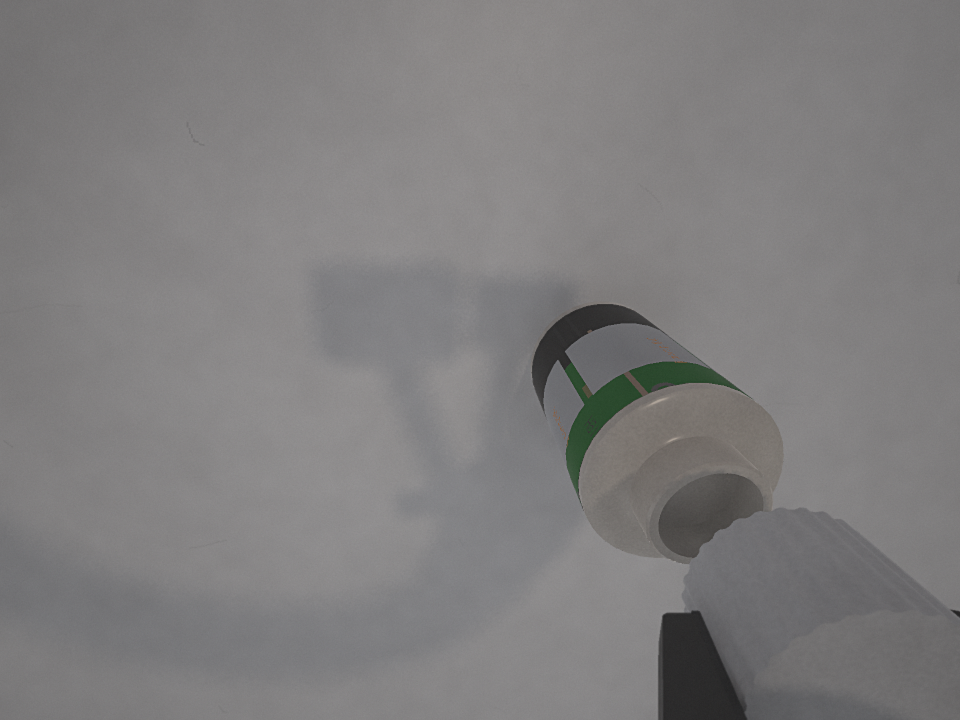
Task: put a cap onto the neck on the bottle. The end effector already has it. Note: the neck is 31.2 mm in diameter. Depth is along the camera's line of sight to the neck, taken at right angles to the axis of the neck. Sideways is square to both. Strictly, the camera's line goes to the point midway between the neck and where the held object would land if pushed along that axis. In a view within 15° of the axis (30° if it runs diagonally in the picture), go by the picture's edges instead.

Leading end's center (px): (776, 588)
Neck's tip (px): (710, 517)
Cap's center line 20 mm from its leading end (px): (855, 690)
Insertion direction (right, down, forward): [-0.07, -0.38, 0.92]
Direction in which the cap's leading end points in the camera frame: [0.04, -0.27, 0.96]
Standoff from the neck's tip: 22.8 mm
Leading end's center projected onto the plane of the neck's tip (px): (712, 506)
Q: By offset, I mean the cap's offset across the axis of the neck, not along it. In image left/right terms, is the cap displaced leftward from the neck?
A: No
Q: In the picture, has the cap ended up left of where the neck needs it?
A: No
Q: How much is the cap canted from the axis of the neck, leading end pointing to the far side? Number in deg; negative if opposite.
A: 9
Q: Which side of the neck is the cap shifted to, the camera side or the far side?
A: The camera side, 2.6 mm.
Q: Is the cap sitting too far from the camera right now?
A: No
